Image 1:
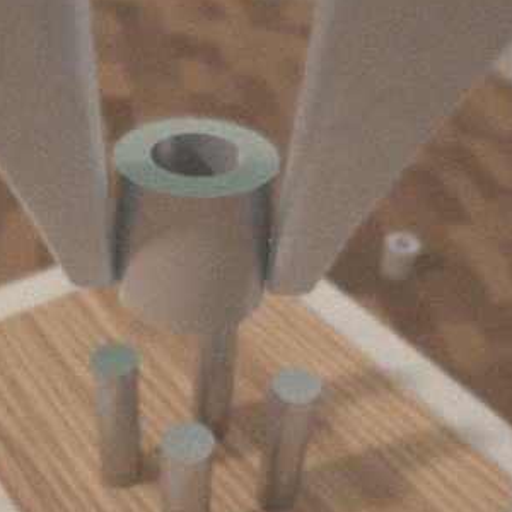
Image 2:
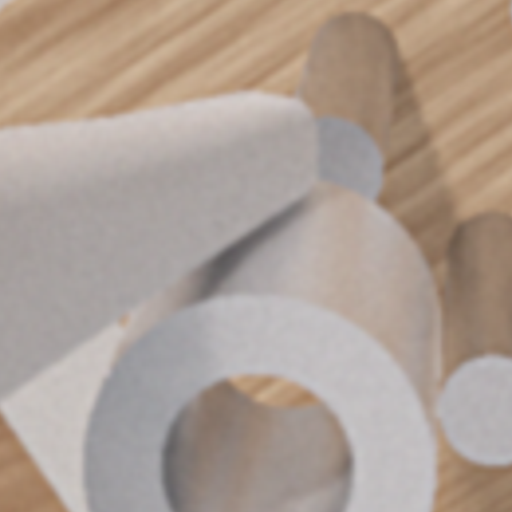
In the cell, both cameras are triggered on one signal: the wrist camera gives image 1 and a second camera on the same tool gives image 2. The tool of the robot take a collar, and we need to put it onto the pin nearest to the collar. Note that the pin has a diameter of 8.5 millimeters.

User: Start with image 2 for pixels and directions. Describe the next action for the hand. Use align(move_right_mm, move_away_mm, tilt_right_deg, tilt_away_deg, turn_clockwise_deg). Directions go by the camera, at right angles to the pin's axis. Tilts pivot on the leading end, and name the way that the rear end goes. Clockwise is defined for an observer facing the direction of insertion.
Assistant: align(0.1, 0.5, 0, 0, 0)
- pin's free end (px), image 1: (188, 441)
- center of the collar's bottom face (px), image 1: (190, 285)
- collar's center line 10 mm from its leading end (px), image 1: (193, 220)
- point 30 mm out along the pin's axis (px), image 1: (193, 292)
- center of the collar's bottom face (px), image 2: (290, 325)
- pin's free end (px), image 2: (328, 171)
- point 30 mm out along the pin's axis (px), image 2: (292, 326)
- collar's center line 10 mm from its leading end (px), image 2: (274, 395)
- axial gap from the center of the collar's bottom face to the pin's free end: 31 mm
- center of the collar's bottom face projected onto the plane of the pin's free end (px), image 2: (328, 165)
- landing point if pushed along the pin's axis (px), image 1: (185, 441)

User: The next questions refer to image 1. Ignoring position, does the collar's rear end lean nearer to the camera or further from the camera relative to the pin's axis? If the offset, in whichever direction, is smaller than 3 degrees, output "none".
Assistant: none

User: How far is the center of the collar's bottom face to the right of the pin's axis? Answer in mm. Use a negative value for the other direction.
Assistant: 0
